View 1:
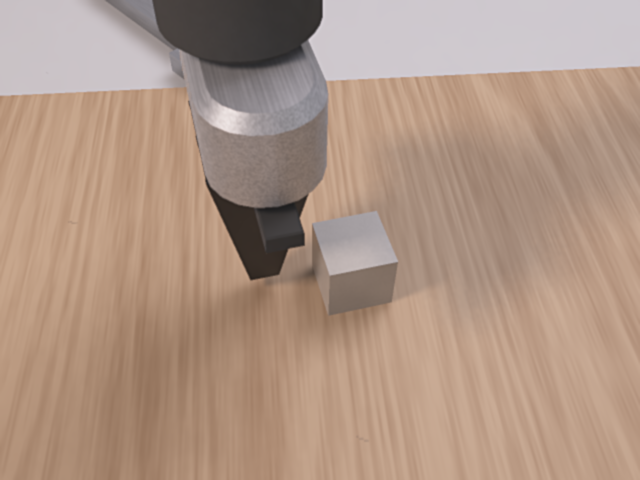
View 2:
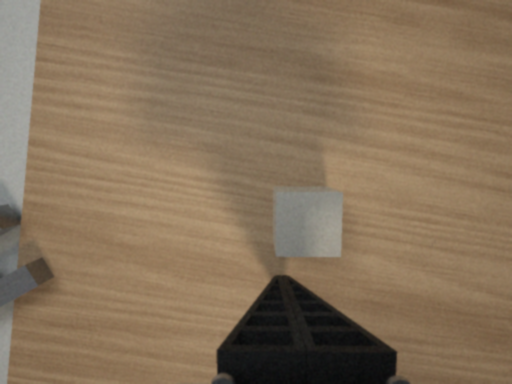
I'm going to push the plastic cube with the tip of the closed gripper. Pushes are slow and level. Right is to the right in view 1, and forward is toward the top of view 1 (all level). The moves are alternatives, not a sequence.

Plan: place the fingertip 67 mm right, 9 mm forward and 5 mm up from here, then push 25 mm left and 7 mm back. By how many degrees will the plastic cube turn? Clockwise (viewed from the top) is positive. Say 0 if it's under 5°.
0

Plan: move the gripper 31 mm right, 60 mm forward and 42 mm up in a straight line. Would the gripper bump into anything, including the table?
No.

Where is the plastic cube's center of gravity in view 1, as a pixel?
[352, 263]

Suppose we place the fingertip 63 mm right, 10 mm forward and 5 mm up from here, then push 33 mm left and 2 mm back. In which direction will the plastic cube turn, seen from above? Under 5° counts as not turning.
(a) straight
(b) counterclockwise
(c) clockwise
b

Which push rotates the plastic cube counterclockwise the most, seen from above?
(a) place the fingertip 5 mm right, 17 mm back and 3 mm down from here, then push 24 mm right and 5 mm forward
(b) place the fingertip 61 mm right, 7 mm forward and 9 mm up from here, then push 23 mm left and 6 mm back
(a)

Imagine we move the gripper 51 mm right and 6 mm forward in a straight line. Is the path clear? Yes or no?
No
